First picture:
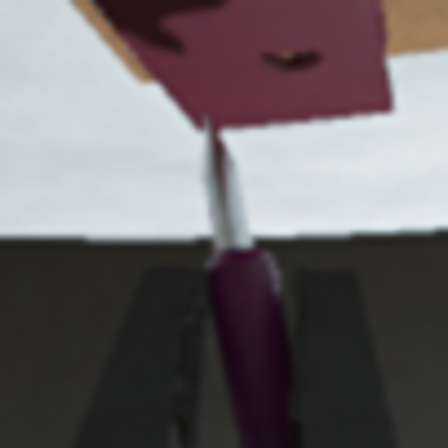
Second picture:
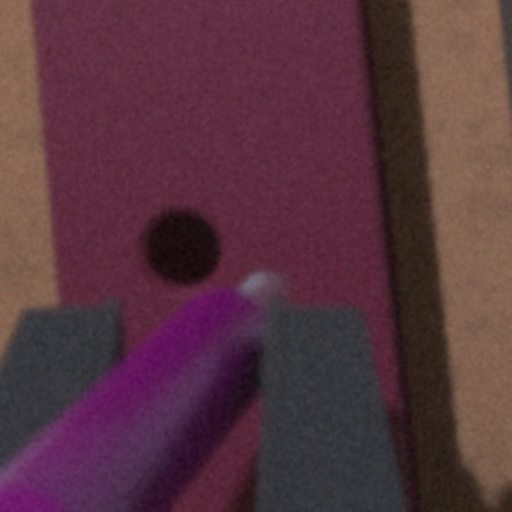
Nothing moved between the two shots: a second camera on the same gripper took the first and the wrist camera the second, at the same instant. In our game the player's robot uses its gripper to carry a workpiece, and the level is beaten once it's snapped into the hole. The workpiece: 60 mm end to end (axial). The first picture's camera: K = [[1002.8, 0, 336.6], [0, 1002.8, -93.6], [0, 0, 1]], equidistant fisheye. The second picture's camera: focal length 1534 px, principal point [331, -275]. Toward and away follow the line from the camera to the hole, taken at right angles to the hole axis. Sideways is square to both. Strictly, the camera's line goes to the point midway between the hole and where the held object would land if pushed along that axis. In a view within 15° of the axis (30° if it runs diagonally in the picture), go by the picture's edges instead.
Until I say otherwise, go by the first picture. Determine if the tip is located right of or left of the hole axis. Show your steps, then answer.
Tip at [209, 117], hole at [289, 60]
Gap along the axis ≈ 6.9 mm
Pushed straight in, it lands at [207, 66]
Its miss has a component of 82.5 px left
Scale that way ≈ 7.76 px/mm
Offset = 82.5 / 7.76 = 10.6 mm
So: left
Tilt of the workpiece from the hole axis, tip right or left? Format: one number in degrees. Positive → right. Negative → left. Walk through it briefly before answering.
Tip at [209, 117]
30 mm back along its center line: [255, 350]
If it were straight, that would be at [220, 354]
The difference has a component of 35.3 px right
At about 8.45 px/mm, that's 35.3 / 8.45 = 4.2 mm
Its tail end leans asin(4.2 / 30) = 8° that way, so its tip points left
So: -8
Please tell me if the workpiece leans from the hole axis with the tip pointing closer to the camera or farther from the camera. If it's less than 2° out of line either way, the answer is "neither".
neither
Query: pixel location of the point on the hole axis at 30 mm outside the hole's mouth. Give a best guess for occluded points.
[306, 292]
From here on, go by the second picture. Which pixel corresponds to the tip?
[286, 279]
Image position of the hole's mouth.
[181, 253]
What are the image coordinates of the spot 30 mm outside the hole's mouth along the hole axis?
[109, 370]
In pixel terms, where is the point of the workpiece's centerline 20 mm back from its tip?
[221, 349]
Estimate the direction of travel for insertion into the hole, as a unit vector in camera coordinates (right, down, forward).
[0.08, 0.05, 1.00]
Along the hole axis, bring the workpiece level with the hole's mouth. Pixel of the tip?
[294, 256]
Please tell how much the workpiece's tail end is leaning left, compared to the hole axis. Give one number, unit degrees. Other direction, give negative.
8
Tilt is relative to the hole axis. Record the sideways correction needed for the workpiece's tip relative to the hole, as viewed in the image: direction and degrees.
Left, 8°
